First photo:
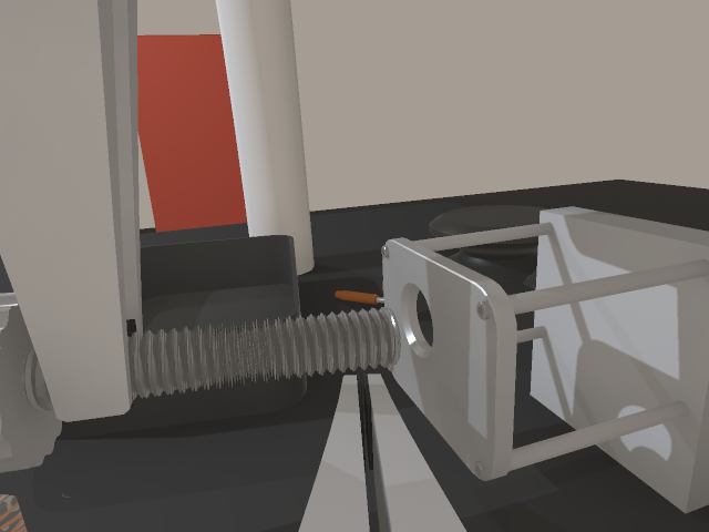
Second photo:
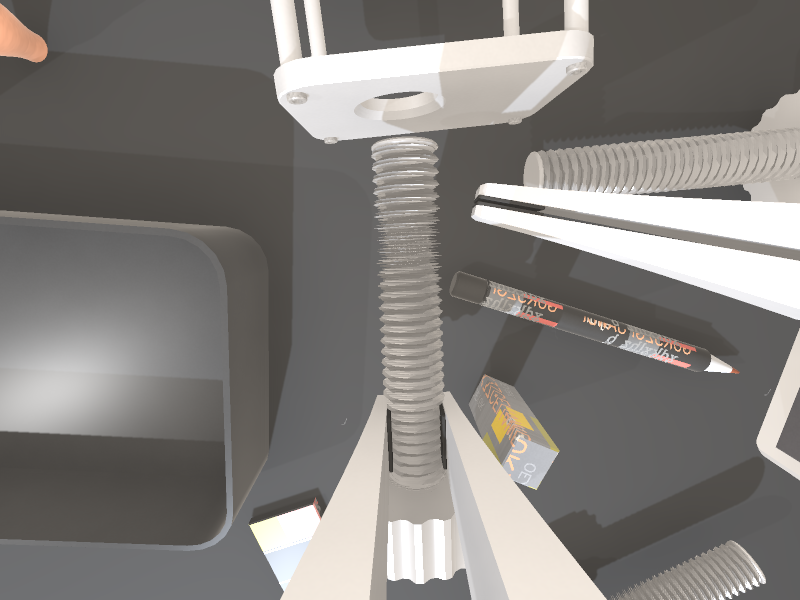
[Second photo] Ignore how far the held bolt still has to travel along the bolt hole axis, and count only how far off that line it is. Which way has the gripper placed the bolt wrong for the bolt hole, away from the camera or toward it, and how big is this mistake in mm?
Away from the camera, 3.8 mm.
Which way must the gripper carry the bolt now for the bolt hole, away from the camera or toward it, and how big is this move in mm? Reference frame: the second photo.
Toward the camera, 3.8 mm.
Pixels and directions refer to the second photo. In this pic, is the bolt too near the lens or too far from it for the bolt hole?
Too far
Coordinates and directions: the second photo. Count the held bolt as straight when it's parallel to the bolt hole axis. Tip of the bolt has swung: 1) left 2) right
2
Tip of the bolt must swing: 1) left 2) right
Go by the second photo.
1
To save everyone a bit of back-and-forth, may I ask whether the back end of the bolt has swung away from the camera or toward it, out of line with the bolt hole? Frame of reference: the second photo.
Toward
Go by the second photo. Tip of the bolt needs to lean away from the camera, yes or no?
No
